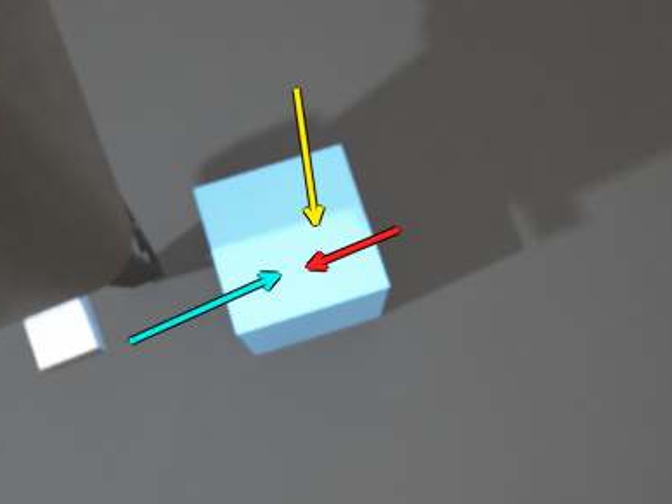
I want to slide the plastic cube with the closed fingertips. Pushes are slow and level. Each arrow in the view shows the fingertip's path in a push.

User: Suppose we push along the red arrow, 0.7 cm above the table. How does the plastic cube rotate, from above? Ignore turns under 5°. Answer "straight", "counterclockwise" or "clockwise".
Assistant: straight
